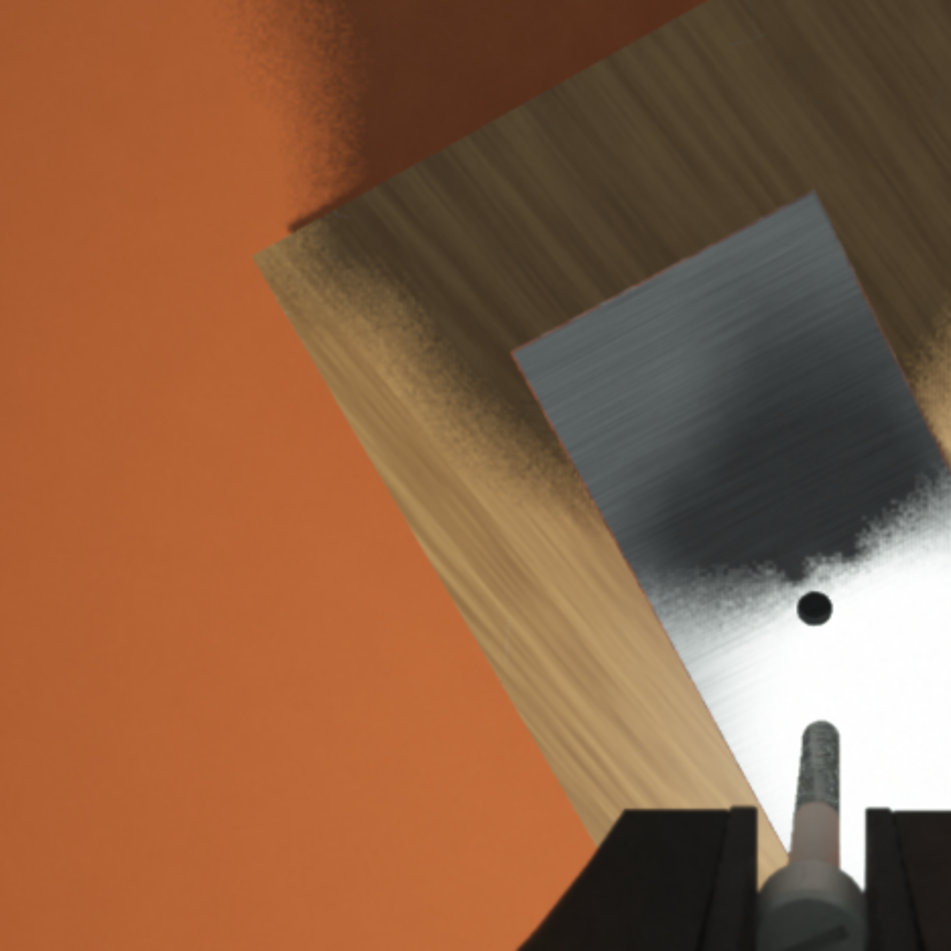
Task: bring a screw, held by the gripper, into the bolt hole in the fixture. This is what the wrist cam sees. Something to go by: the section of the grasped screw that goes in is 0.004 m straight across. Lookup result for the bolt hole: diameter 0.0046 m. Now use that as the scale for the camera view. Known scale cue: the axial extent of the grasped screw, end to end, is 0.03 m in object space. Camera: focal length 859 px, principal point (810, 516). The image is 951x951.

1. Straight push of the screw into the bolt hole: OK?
Not yet. Swing the screw's tail end 2° toward the camera, pivoting on its leading end. Move the screw 0.8 mm left and 6.2 mm toward the camera. Then push it straight in.
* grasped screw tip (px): (821, 737)
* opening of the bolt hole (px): (815, 609)
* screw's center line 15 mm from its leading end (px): (816, 820)
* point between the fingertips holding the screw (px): (810, 906)
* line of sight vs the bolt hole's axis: 15°
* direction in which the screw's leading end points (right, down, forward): [0.04, -0.19, 0.98]
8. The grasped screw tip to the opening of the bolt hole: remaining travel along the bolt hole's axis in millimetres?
Hard to tell from nearly end-on: about 20 to 32 mm. A look from the side would help.
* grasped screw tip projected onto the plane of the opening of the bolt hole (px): (821, 657)
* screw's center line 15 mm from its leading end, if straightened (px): (821, 813)
